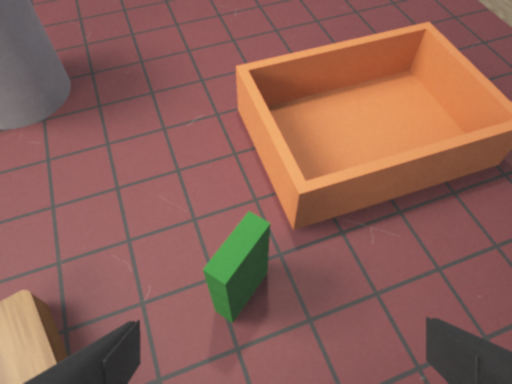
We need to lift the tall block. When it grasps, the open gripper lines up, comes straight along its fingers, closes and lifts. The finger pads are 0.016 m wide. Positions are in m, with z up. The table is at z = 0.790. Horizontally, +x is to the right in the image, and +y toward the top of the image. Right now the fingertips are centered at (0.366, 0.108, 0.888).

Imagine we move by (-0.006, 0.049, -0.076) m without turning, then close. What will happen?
It's held firmly, and lifts cleanly.

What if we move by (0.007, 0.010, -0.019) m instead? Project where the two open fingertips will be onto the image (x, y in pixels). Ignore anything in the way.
(173, 326) and (421, 324)

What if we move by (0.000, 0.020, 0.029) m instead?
(128, 259) and (442, 256)
